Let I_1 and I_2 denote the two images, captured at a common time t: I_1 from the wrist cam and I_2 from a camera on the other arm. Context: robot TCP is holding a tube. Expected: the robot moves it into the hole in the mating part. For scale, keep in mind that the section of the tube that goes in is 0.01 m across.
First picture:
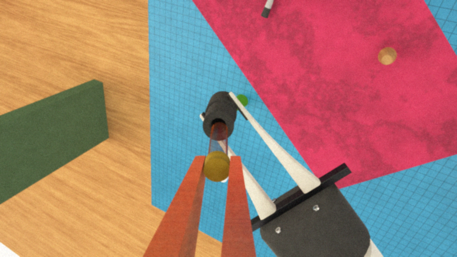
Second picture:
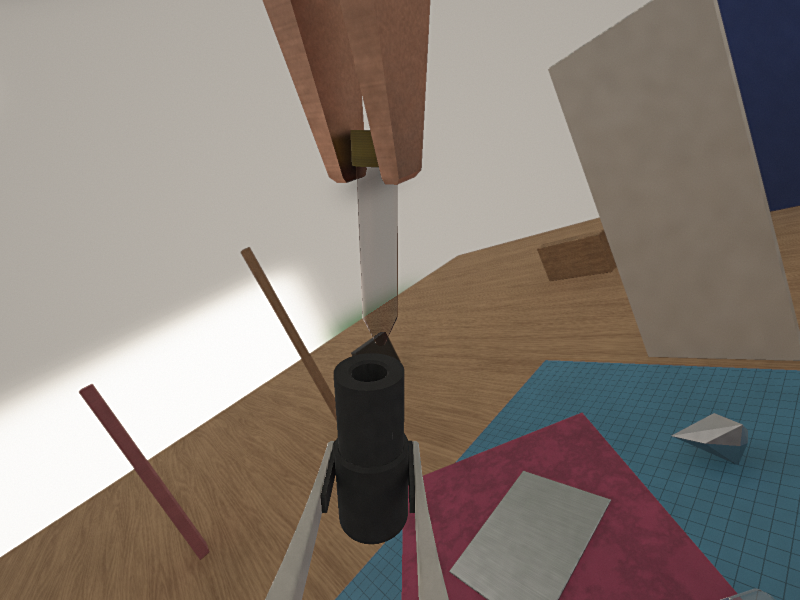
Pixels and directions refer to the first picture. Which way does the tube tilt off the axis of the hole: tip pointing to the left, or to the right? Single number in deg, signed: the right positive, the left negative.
-3

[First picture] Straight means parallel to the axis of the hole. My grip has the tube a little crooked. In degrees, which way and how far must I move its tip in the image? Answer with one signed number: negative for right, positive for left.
-3°

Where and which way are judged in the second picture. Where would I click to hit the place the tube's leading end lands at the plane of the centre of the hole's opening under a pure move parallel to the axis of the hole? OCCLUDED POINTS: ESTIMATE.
(381, 367)

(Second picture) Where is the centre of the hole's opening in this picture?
(369, 370)

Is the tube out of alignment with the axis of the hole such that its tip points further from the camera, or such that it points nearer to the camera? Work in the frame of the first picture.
nearer

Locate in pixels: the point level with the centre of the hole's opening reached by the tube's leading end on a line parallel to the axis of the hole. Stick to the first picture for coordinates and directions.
(220, 120)

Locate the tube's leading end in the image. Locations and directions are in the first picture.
(219, 124)

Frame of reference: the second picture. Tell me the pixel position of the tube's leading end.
(380, 343)

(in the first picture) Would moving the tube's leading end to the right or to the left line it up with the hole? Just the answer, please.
left

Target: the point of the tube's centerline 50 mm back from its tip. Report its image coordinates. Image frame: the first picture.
(217, 162)

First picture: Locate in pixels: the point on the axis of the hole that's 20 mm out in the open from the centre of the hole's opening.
(215, 136)

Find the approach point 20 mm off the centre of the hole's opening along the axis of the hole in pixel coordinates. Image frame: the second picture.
(367, 307)

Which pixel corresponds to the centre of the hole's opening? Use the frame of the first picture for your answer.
(218, 126)

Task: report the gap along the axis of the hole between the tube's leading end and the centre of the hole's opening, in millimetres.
7.8 mm

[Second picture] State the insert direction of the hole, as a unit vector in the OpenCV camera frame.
[0.00, 0.94, 0.35]

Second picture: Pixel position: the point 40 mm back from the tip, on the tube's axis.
(378, 204)

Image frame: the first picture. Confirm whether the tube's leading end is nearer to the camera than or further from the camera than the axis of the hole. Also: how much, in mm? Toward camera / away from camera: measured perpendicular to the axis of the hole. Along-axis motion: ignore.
nearer, 3.9 mm

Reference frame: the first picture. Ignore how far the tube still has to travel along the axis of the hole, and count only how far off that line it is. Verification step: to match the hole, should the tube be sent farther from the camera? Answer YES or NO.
YES
